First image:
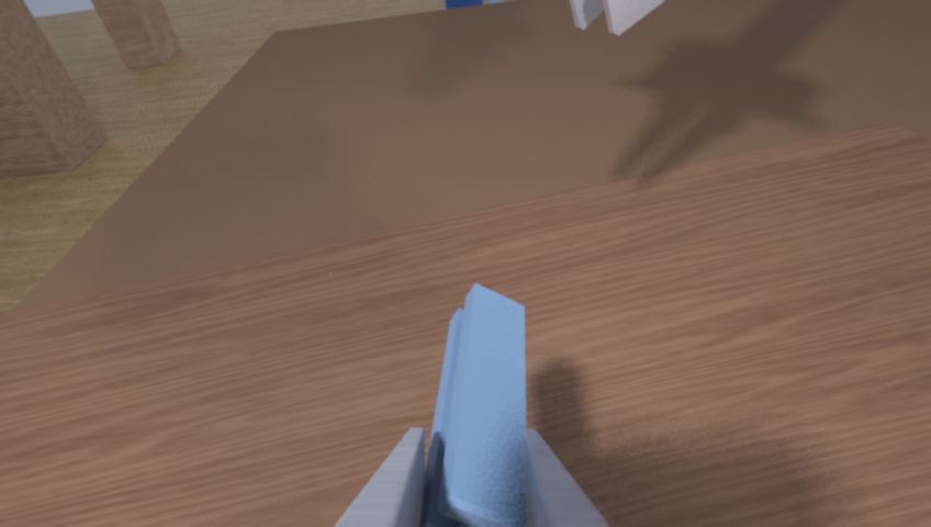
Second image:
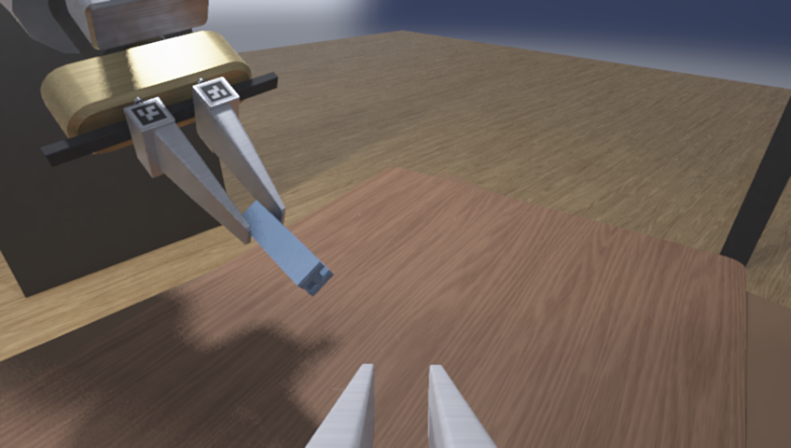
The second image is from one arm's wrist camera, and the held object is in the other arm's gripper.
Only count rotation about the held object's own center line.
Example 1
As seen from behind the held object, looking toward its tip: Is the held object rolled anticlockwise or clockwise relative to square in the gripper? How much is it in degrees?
27° clockwise
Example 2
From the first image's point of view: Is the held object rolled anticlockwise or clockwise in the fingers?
clockwise
